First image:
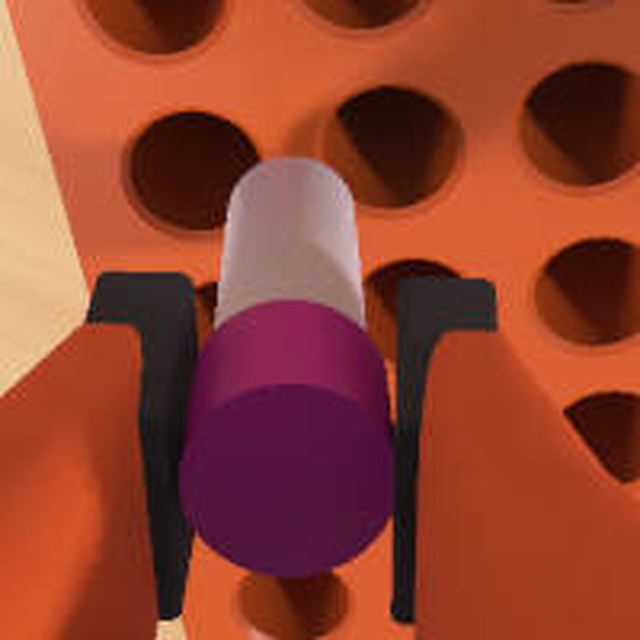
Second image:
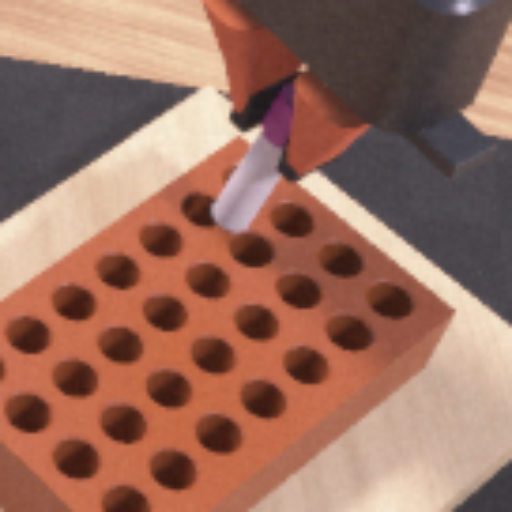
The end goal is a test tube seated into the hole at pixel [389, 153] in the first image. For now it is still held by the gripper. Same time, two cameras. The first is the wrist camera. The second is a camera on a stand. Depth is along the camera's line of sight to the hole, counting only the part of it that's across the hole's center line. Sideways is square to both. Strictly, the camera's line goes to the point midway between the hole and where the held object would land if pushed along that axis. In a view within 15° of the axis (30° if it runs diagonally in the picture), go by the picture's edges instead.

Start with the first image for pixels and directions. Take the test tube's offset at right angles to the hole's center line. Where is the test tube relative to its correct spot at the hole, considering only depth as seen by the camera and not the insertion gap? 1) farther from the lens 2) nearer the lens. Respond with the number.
1
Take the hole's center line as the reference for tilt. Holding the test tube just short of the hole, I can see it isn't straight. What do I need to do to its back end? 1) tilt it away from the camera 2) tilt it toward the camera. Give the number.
1
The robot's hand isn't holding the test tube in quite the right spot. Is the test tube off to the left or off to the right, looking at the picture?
It's off to the left.
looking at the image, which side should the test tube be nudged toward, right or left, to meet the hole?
right
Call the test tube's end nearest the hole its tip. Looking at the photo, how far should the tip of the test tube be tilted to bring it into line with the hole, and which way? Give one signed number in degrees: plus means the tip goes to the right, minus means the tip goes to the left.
3°
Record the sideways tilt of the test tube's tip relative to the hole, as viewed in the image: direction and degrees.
Left, 3°
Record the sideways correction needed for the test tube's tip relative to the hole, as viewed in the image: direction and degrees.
Right, 3°
